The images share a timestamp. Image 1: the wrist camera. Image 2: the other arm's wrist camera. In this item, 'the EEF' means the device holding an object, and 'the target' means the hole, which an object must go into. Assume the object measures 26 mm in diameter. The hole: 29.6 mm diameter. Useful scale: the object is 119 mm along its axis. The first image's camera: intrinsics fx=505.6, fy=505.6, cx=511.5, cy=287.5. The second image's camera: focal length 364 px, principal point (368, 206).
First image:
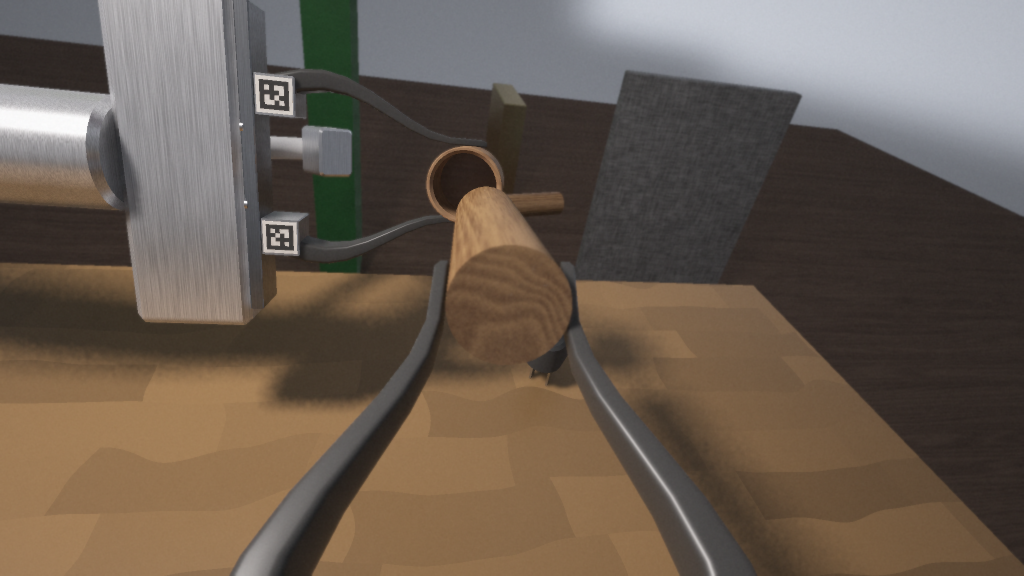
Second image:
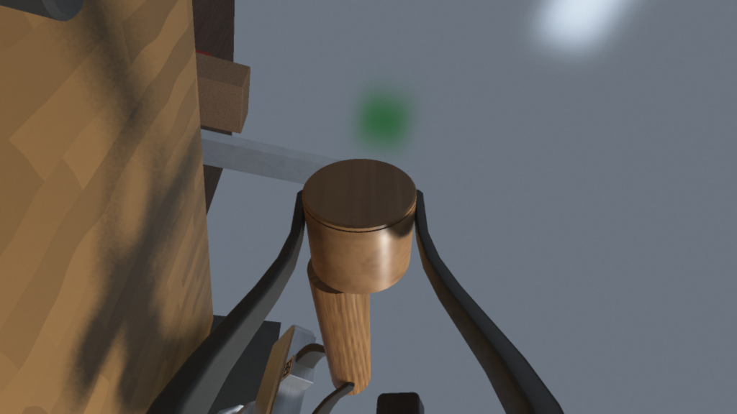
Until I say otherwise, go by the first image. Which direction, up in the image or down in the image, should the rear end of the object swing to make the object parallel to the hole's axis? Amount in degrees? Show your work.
Leading end at (486, 217)
50 mm back along its center line: (492, 240)
If it were straight, that would be at (477, 240)
The difference has a component of 0.3 px up in the image
At about 2.94 px/mm, that's 0.3 / 2.94 = 0.1 mm
Its rear end leans asin(0.1 / 50) = 0° that way
=> 0°

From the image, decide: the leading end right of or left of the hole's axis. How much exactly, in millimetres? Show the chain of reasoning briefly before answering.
Leading end at (486, 217), hole at (464, 186)
Gap along the axis ≈ 20.4 mm
Pushed straight in, it lands at (488, 210)
Its miss has a component of 24.0 px right
Scale that way ≈ 2.15 px/mm
Offset = 24.0 / 2.15 = 11.2 mm
=> right, 11.2 mm

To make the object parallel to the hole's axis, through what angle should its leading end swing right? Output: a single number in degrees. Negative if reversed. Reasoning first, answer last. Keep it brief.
Leading end at (486, 217)
50 mm back along its center line: (492, 240)
If it were straight, that would be at (477, 240)
The difference has a component of 14.7 px right
At about 2.99 px/mm, that's 14.7 / 2.99 = 4.9 mm
Its rear end leans asin(4.9 / 50) = 6° that way, so its leading end points left
=> +6

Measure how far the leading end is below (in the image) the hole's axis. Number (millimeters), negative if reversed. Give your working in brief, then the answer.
Leading end at (486, 217), hole at (464, 186)
Gap along the axis ≈ 20.4 mm
Pushed straight in, it lands at (488, 210)
Its miss has a component of 24.2 px down in the image
Scale that way ≈ 2.17 px/mm
Offset = 24.2 / 2.17 = 11.2 mm
=> +11.2
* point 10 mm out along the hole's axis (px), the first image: (462, 188)
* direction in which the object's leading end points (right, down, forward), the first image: [-0.09, -0.29, 0.95]
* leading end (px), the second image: (338, 266)
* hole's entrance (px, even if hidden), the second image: (360, 254)
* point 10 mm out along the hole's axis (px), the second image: (361, 273)
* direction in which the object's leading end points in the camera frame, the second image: [-0.01, -0.70, -0.71]
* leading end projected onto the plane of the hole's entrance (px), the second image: (335, 231)

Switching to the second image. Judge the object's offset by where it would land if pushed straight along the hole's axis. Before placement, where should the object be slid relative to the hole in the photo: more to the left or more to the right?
It should be slid more to the right.

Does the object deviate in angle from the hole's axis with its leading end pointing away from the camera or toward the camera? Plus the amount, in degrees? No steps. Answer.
toward, 6°

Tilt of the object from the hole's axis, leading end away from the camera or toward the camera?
toward
